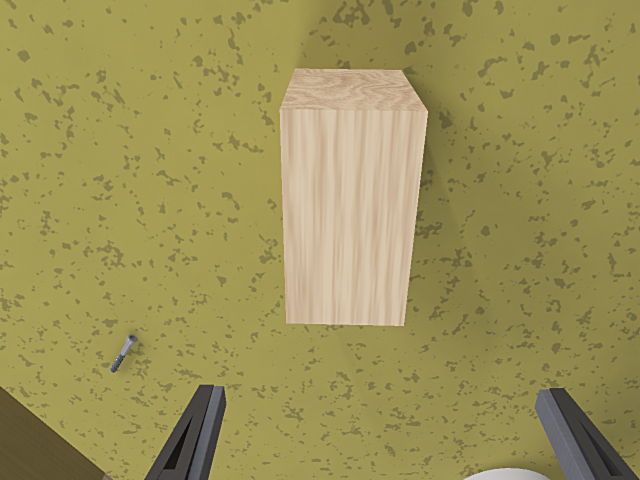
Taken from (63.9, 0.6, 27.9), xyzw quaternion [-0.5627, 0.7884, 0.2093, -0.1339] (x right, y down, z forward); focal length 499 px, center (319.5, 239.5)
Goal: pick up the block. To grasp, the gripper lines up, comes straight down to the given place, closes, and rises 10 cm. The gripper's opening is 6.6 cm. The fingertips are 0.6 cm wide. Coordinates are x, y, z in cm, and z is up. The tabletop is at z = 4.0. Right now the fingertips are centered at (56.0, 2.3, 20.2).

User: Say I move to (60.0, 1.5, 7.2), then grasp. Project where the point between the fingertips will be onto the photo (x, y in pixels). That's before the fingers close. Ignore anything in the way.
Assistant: (344, 79)

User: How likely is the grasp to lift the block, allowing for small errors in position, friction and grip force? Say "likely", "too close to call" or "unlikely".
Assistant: too close to call
